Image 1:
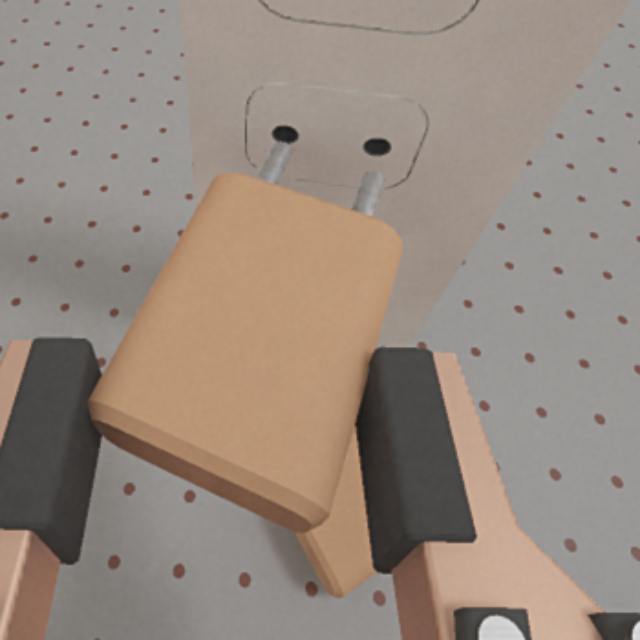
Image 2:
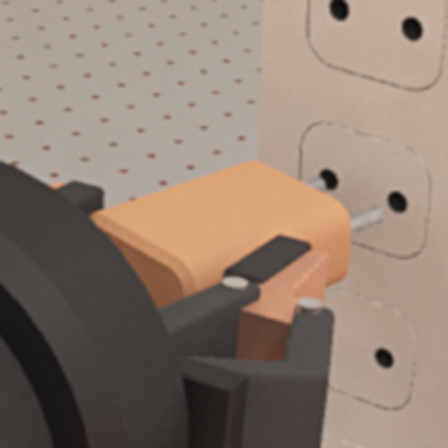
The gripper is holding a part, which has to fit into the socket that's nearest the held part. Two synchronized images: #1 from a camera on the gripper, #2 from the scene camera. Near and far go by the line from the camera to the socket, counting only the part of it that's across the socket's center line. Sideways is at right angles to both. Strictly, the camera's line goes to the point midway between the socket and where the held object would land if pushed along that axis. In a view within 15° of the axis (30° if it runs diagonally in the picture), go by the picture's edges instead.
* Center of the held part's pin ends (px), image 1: (328, 162)
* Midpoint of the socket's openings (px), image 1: (330, 141)
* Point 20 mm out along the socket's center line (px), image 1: (323, 219)
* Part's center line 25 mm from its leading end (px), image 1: (286, 263)
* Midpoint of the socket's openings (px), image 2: (362, 190)
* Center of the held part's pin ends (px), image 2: (349, 199)
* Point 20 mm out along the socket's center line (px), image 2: (315, 219)
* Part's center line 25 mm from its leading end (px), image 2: (268, 230)
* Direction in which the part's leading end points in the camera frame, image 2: [0.65, -0.28, 0.71]
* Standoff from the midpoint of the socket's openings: 5.8 mm
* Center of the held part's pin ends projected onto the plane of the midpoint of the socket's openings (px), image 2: (362, 191)
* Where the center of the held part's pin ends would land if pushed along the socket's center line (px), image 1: (330, 141)

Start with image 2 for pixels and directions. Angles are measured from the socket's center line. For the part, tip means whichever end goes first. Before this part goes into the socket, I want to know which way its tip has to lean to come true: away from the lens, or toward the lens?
Away from the lens

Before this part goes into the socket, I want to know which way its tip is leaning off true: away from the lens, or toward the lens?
Toward the lens

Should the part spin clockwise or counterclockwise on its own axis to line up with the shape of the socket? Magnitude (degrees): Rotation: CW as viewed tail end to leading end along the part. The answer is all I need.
0 degrees

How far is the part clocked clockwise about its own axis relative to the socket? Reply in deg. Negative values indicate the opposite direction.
0

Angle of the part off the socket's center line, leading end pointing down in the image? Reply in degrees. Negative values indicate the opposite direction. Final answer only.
8

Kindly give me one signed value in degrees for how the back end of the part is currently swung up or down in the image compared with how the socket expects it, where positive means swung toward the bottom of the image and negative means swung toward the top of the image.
-8°

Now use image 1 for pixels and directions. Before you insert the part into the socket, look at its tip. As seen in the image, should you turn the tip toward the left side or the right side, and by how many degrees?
The left side, 13 degrees
